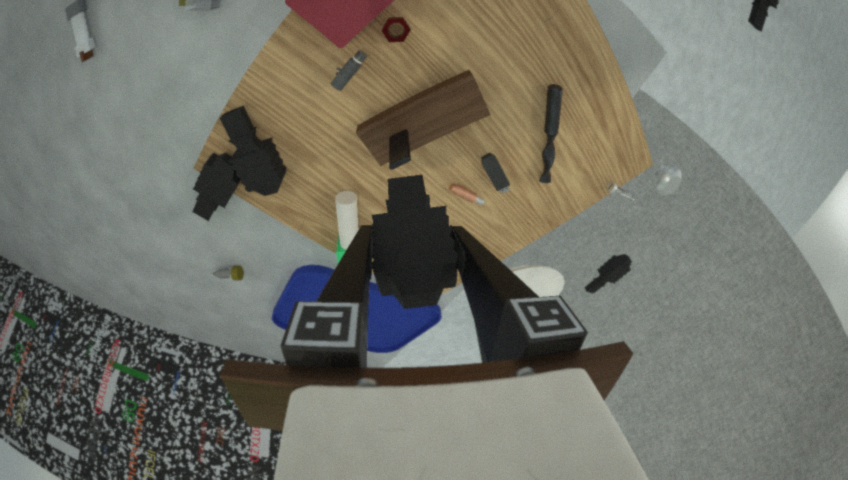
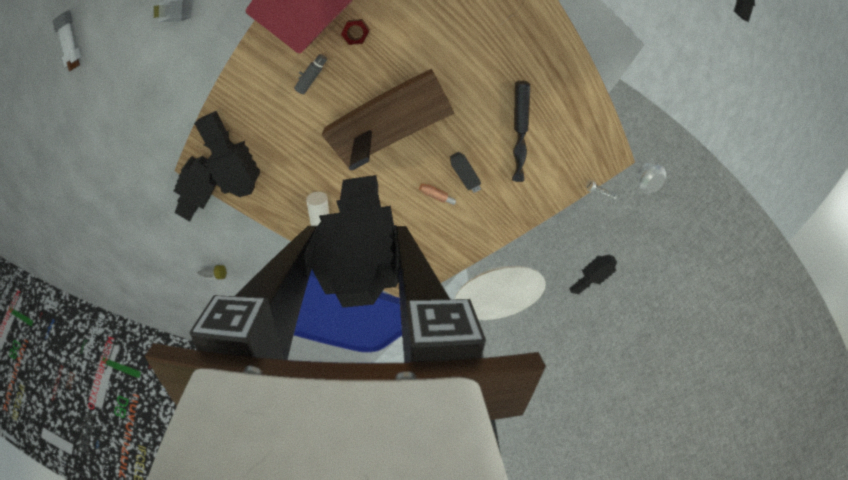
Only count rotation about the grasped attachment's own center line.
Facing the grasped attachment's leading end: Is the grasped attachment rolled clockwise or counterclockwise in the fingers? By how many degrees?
clockwise, 9°
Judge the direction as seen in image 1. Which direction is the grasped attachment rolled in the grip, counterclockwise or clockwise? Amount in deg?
counterclockwise, 9°
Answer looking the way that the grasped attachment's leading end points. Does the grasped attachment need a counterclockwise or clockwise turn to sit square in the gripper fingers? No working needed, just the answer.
clockwise
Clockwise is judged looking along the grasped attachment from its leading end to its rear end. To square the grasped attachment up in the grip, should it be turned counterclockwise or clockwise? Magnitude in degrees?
counterclockwise, 9°
